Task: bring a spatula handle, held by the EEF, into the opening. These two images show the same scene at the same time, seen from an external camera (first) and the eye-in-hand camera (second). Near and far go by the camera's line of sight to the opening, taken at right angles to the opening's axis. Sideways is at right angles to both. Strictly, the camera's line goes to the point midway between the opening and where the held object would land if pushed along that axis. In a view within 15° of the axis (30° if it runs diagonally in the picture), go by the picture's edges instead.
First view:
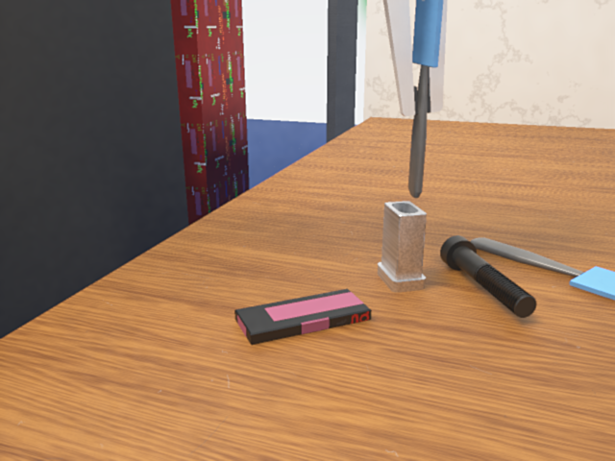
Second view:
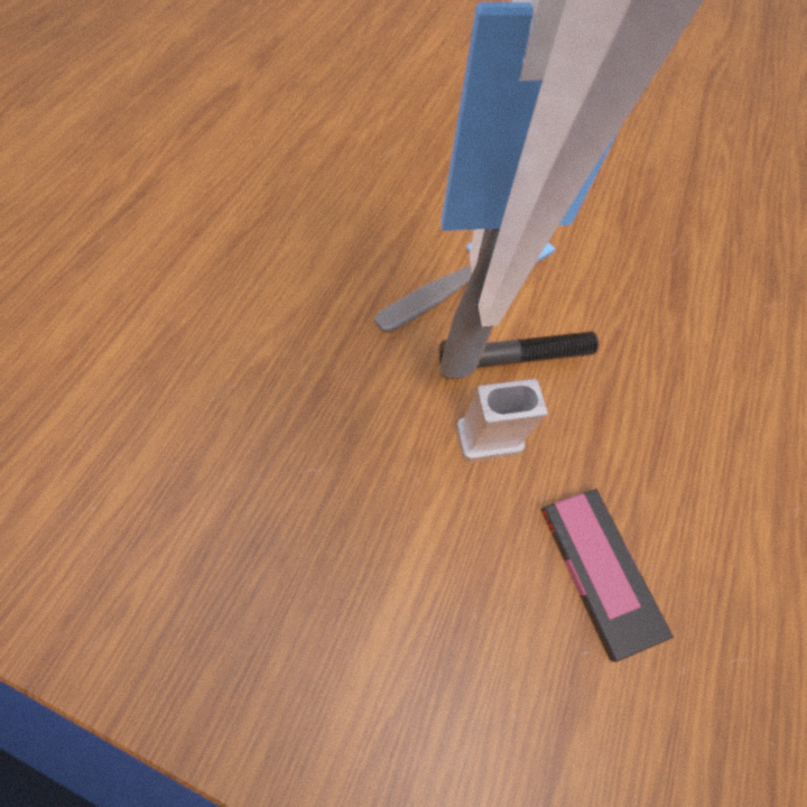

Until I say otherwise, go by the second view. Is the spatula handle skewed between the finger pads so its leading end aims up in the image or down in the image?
down
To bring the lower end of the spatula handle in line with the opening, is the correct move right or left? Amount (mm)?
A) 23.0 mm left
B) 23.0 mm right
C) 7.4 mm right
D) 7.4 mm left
B
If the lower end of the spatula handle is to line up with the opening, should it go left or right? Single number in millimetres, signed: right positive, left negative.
23.0
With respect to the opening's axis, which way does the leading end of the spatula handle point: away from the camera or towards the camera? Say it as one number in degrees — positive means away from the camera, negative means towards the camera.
0
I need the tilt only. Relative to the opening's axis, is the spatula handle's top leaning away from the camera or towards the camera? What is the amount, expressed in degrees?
0°
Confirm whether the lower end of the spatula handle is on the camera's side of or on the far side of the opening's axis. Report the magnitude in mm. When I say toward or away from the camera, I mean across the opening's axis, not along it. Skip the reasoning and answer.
far side, 0.3 mm
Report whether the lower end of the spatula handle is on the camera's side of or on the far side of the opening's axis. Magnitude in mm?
far side, 0.3 mm
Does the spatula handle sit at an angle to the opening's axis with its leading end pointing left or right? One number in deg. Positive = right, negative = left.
-1
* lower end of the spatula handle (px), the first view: (414, 196)
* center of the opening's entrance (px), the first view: (404, 207)
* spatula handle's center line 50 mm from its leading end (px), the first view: (421, 105)
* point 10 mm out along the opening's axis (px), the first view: (406, 189)
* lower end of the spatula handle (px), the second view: (455, 374)
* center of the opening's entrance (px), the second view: (512, 399)
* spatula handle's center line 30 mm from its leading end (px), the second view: (471, 327)
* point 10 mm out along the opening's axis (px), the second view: (520, 387)
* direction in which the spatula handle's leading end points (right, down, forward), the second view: [-0.05, 0.40, 0.91]
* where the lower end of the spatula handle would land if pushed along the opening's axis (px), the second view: (455, 374)
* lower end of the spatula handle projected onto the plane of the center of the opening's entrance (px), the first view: (414, 196)
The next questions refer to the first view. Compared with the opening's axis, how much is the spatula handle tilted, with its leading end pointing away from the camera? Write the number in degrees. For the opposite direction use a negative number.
1
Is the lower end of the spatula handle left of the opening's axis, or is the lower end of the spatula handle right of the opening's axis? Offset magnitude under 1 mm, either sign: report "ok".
right
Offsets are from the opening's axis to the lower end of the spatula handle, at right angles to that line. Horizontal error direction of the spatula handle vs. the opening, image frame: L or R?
R
